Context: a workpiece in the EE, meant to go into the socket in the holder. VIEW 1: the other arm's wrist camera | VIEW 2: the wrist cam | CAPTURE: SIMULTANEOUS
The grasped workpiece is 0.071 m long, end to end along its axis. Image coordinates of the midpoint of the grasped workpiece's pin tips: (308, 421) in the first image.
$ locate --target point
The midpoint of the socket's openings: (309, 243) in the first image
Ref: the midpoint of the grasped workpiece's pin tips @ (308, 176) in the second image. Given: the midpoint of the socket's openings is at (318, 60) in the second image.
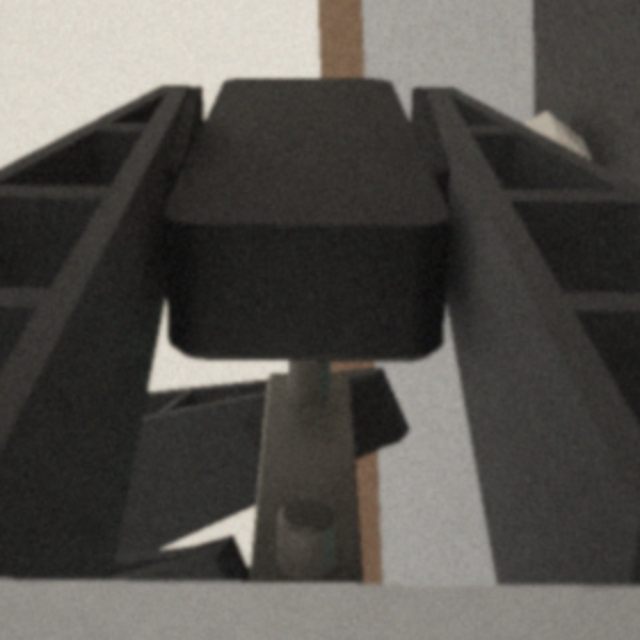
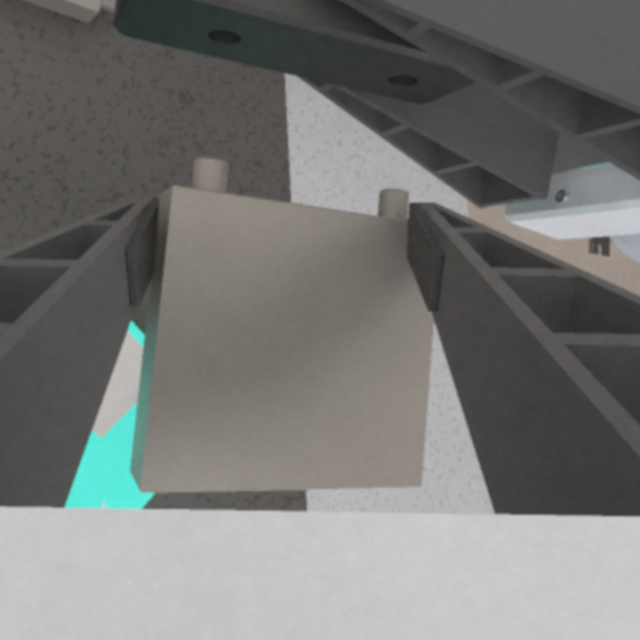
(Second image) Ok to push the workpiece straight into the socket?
Yes. It's lined up and straight, so slide it straight in.
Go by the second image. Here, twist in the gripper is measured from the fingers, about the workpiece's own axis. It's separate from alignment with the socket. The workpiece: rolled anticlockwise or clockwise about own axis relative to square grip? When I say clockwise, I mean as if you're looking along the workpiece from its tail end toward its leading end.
Clockwise
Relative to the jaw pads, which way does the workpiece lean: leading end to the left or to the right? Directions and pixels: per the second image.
Right
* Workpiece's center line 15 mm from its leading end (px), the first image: (307, 509)
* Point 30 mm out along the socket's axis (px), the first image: (308, 430)
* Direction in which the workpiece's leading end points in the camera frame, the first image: [0.01, -0.97, -0.25]
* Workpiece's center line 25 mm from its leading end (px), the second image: (298, 281)
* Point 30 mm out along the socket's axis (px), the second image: (307, 182)
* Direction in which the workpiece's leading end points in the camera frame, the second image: [0.09, -0.99, 0.08]
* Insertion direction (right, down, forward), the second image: [0.09, -0.99, 0.08]
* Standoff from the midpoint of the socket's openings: 28.5 mm
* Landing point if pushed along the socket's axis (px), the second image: (318, 60)
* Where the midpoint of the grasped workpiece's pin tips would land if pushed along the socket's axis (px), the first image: (309, 243)
